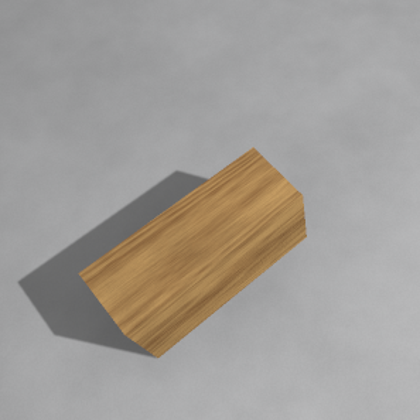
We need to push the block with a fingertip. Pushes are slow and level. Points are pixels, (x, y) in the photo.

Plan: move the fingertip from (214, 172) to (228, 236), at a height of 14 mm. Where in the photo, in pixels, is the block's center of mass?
(205, 253)

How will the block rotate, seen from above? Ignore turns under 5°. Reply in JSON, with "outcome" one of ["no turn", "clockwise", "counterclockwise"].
{"outcome": "clockwise"}
